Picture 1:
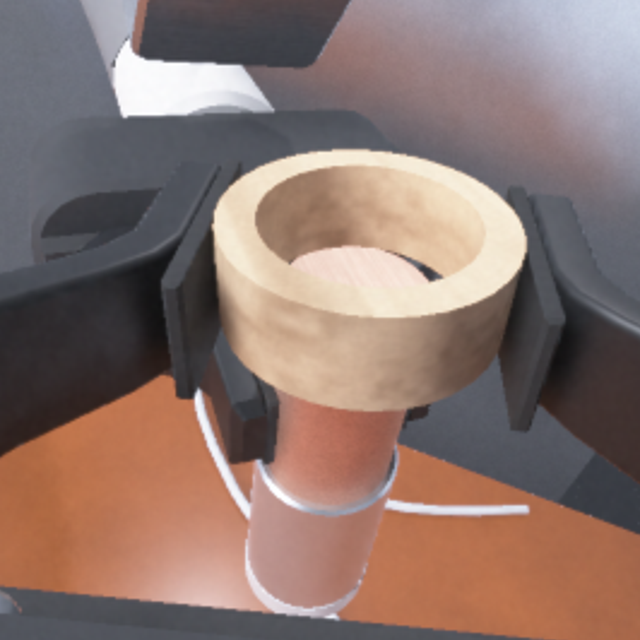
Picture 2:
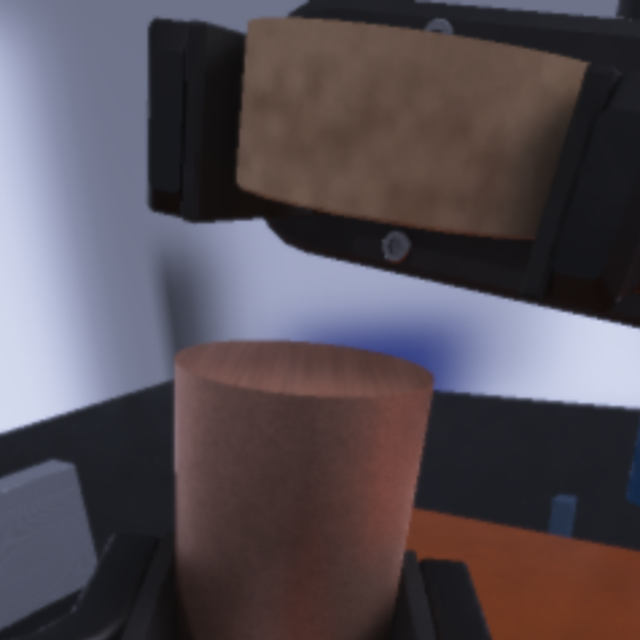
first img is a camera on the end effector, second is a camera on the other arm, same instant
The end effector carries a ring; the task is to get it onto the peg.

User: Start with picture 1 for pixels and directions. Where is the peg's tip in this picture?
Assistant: (359, 291)

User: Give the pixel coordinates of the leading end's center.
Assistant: (362, 305)

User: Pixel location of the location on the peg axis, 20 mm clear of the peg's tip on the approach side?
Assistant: (381, 183)

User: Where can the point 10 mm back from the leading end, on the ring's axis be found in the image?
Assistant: (369, 237)

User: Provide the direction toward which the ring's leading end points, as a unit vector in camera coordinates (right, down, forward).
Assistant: [-0.07, 0.82, 0.57]

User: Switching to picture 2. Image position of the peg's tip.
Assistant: (304, 364)

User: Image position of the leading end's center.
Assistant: (398, 207)

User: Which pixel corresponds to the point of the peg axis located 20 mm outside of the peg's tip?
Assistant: (326, 103)

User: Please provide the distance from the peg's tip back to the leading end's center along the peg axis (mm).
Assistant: 13 mm

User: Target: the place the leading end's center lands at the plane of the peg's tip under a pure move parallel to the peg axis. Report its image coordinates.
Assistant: (380, 342)

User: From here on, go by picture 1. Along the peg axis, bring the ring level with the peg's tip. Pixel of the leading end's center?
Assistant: (347, 377)

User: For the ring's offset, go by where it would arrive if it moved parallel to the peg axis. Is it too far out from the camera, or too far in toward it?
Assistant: Too far in toward the camera, 18 mm.

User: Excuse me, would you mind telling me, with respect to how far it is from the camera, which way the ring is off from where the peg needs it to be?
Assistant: Too near the camera

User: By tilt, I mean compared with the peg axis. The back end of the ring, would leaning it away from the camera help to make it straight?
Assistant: No

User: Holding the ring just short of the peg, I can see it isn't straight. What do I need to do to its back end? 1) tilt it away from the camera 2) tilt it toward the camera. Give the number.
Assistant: 2

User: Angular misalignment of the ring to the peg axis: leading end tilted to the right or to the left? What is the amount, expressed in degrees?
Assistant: Right, 5°

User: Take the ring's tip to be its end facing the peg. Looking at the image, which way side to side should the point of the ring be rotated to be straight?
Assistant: Left

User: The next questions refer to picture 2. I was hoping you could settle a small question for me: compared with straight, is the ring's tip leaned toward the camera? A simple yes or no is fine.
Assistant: No

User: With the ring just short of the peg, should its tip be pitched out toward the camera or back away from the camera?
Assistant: Out toward the camera

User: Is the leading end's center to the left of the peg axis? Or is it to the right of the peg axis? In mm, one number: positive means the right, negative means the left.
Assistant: 8
